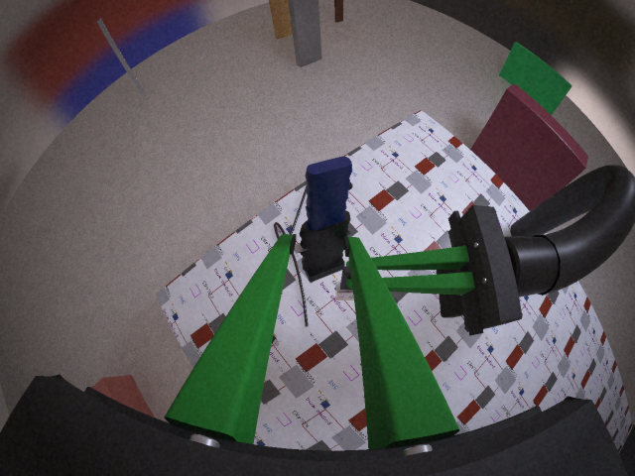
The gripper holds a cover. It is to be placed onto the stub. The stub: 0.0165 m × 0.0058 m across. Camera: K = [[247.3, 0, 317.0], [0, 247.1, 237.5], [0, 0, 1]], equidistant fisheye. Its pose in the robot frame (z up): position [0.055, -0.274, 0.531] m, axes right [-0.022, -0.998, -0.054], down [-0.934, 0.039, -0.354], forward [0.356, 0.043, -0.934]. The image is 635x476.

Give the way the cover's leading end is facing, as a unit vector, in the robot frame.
[-0.22, 0.07, -0.97]
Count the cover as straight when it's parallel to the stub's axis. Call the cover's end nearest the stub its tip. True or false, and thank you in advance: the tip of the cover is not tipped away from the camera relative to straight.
True
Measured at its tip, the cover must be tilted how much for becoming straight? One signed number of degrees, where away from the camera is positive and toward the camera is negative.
+7°
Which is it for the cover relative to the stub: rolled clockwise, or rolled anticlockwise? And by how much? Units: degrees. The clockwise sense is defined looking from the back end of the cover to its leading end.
anticlockwise, 24°
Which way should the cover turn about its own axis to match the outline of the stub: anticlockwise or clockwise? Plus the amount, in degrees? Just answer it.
clockwise, 24°
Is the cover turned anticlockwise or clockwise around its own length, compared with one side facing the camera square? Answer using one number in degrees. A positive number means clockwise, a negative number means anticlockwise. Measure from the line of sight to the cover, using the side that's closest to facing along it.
-28
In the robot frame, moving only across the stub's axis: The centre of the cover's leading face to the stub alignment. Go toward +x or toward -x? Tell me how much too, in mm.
+x, 6 mm
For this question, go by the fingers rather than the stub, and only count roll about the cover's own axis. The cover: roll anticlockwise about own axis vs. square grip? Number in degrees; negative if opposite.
26
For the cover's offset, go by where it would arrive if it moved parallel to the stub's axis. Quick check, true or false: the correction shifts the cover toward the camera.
False
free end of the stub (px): (353, 268)
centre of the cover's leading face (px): (322, 267)
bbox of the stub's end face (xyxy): [344, 266, 362, 271]
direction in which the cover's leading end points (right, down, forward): [-0.01, 0.55, 0.84]
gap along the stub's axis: 24 mm
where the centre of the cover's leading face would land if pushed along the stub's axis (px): (323, 277)
